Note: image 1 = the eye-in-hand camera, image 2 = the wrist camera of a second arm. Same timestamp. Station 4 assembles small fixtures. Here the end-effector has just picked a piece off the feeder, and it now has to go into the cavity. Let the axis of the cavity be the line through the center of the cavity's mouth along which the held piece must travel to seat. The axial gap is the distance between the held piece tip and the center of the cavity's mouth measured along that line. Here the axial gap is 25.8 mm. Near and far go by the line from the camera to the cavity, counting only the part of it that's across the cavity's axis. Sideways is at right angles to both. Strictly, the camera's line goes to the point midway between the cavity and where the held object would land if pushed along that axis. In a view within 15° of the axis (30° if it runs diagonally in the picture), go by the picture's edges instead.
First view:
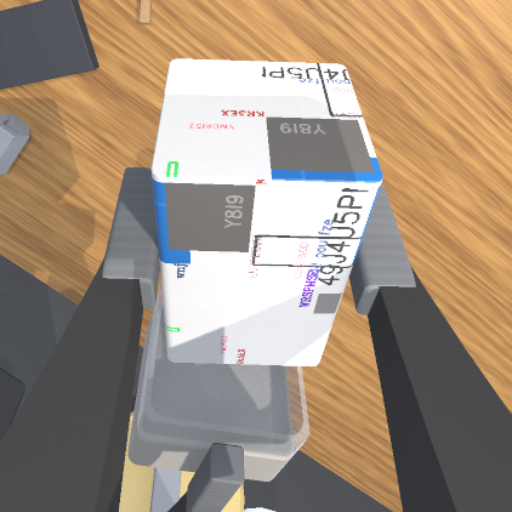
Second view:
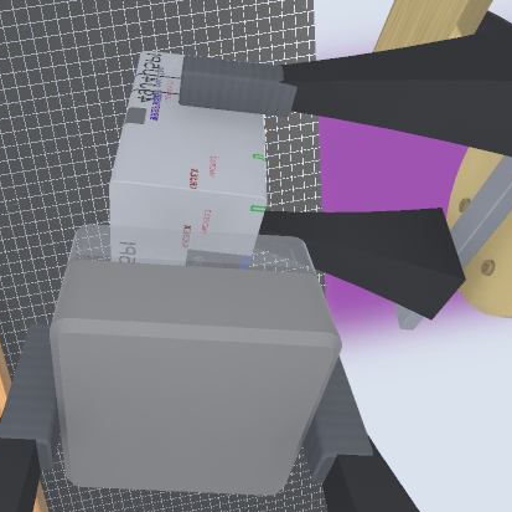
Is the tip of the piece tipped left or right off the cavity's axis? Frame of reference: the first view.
Right

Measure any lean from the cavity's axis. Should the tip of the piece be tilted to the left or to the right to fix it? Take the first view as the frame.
The tip should be tilted to the left.

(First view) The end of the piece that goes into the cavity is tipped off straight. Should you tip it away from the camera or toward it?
toward

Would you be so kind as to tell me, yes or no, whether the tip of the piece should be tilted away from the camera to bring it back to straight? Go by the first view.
No

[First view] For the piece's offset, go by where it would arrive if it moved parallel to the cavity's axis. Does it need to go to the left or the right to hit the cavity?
right
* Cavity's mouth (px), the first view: (228, 353)
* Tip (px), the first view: (242, 299)
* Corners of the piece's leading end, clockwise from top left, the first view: (178, 243), (303, 247), (320, 367), (166, 362)
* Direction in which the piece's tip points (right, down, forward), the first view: [-0.03, 0.73, 0.68]
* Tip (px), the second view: (181, 246)
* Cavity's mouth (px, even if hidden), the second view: (182, 321)
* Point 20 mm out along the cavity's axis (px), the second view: (180, 270)
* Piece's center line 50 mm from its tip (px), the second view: (192, 133)
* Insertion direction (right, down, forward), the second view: [-0.01, 0.67, -0.74]
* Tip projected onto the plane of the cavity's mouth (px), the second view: (183, 309)
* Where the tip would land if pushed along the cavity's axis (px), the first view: (217, 350)
